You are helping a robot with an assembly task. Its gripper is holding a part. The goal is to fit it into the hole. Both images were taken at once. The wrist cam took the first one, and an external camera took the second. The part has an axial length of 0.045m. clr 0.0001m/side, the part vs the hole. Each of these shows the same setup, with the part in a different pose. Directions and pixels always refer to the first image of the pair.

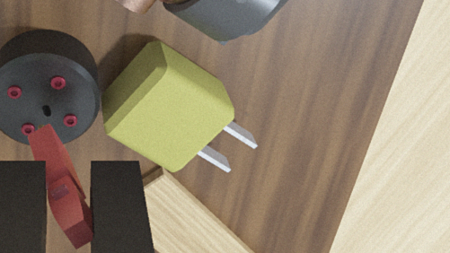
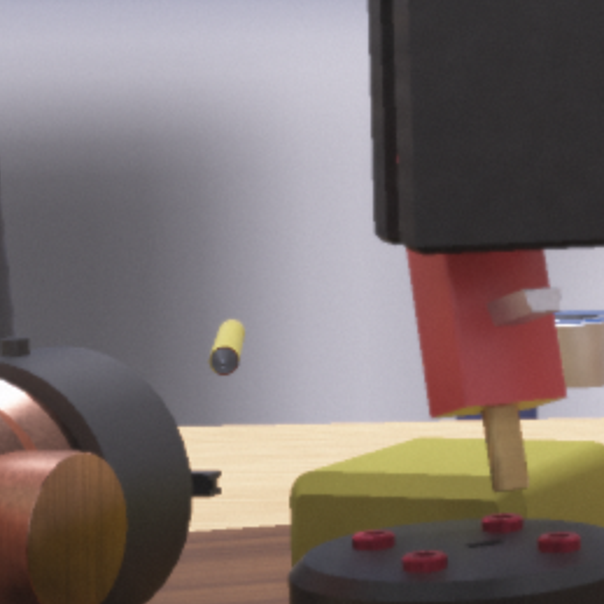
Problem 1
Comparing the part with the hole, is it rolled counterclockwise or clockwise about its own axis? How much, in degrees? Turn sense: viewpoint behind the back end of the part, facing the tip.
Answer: counterclockwise, 11°

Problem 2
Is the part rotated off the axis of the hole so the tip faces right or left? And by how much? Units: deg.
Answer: left, 13°

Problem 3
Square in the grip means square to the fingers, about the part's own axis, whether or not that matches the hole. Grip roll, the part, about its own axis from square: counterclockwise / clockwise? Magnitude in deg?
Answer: counterclockwise, 26°

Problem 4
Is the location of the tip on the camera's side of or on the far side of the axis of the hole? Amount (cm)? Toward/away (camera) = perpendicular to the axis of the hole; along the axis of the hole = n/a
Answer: far side, 0.28 cm

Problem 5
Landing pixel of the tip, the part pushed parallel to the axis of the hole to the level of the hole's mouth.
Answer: (43, 118)

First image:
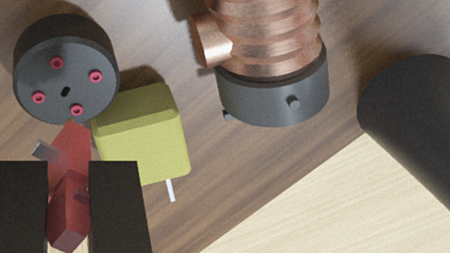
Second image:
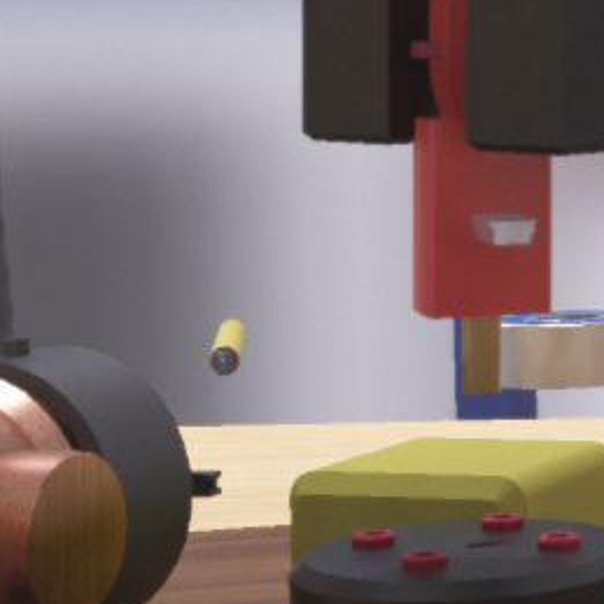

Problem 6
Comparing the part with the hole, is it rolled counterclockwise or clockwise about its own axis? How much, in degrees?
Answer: clockwise, 7°

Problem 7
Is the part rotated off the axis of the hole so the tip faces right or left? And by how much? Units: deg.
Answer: right, 4°

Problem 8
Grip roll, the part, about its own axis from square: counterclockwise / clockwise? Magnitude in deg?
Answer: clockwise, 32°

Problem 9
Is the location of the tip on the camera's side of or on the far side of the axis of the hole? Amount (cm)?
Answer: 0.00 cm

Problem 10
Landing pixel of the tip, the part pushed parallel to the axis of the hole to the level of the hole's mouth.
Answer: (65, 91)

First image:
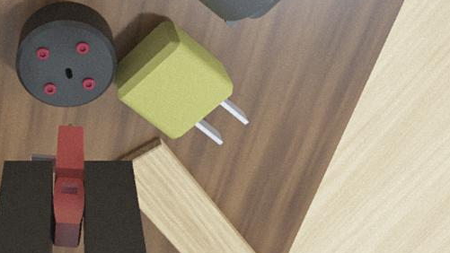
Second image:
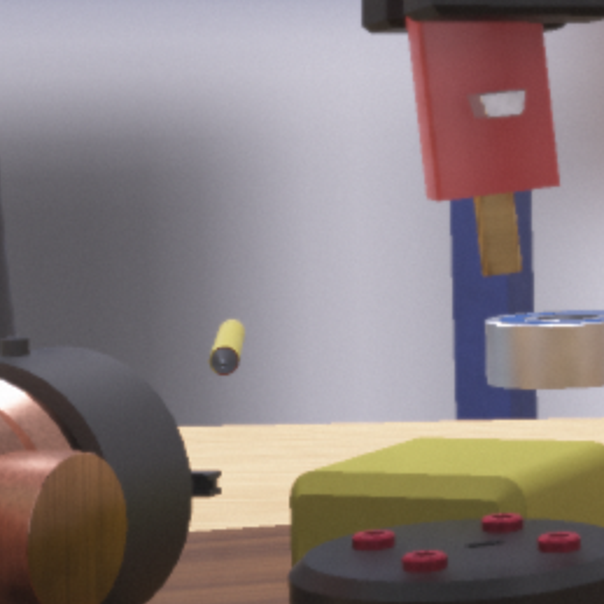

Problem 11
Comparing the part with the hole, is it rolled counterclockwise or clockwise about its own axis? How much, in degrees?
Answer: clockwise, 13°

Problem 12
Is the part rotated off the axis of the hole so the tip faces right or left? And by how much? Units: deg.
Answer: right, 1°

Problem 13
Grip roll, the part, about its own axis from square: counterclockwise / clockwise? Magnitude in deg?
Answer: clockwise, 4°

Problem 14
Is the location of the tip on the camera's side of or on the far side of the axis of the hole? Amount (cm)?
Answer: far side, 0.27 cm

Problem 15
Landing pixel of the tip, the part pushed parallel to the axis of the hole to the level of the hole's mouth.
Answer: (70, 80)

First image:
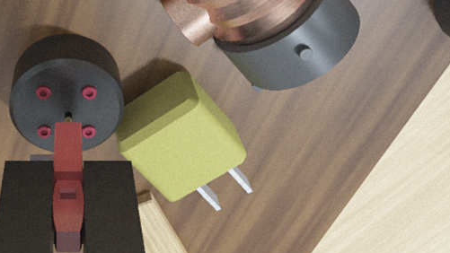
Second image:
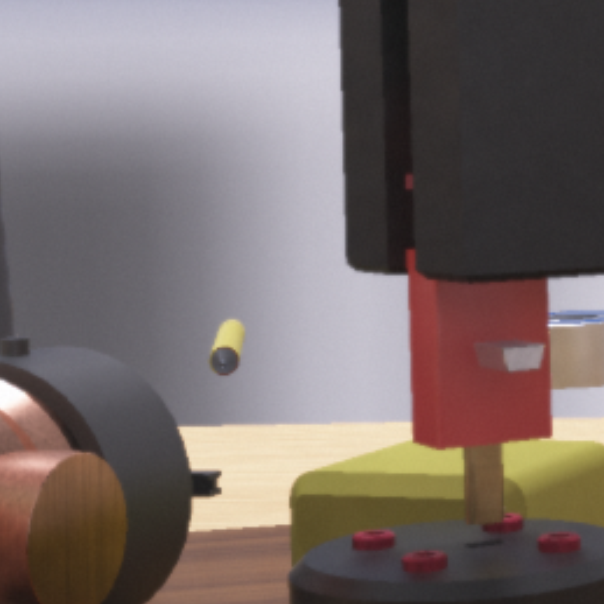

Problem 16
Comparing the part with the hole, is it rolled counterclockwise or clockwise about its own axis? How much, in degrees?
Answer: 0°

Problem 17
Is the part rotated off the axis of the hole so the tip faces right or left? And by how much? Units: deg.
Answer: 0°

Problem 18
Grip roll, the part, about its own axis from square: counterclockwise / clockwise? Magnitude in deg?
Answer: 0°

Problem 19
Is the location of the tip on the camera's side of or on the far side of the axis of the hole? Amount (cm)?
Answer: 0.00 cm

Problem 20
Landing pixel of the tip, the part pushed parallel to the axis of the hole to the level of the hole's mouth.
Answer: (68, 117)

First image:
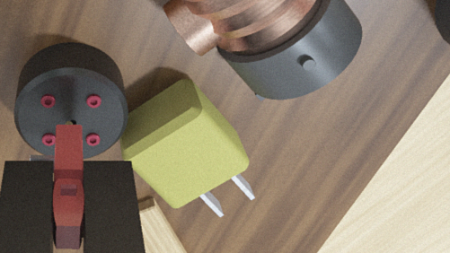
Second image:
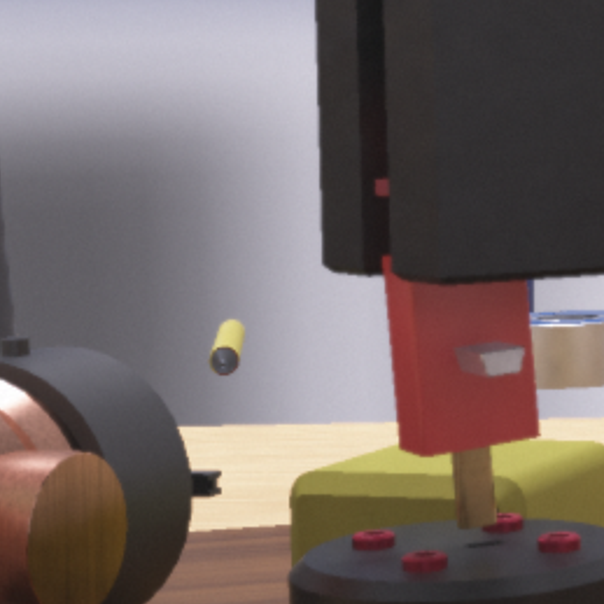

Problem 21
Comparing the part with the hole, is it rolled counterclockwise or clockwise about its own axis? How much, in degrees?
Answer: clockwise, 1°

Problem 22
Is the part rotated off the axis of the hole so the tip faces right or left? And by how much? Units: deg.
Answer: 0°

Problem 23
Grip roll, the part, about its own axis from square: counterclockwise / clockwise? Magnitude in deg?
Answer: clockwise, 1°

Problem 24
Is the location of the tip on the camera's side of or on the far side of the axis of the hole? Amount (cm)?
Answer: camera's side, 0.14 cm

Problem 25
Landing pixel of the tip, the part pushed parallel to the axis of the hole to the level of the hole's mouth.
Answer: (68, 122)
